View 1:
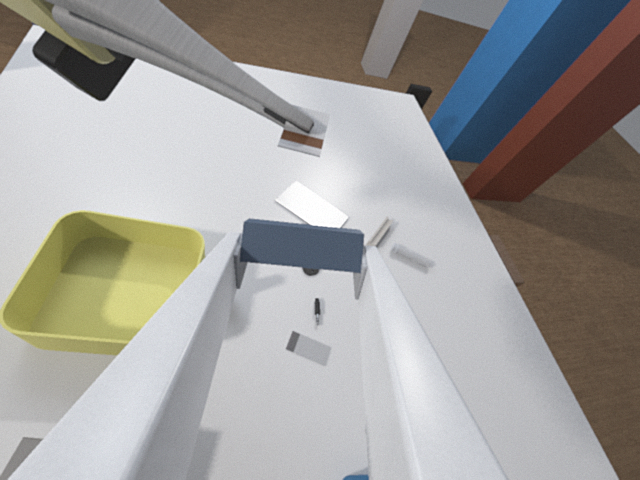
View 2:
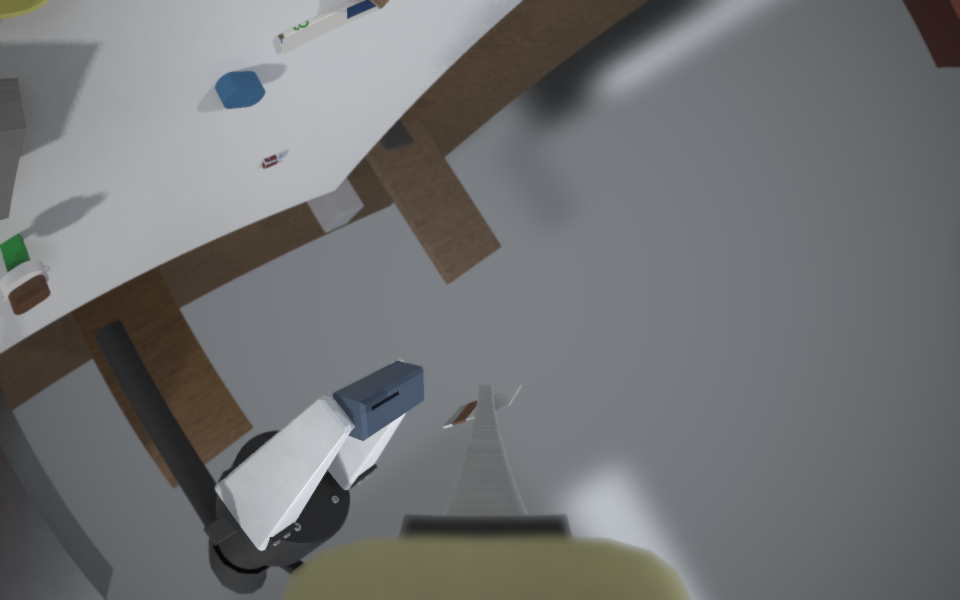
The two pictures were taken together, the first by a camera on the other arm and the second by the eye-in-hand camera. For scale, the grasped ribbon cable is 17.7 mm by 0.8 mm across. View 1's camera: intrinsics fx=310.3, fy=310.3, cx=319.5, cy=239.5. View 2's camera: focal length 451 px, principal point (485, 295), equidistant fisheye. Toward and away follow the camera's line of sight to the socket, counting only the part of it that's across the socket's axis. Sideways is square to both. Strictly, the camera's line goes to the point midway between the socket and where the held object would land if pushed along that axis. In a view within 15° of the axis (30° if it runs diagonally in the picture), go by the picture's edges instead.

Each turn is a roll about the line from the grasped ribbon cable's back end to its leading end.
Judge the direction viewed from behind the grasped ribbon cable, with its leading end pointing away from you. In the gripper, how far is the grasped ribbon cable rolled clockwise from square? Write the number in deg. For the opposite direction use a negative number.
-1
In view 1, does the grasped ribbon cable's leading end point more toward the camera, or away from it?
Toward
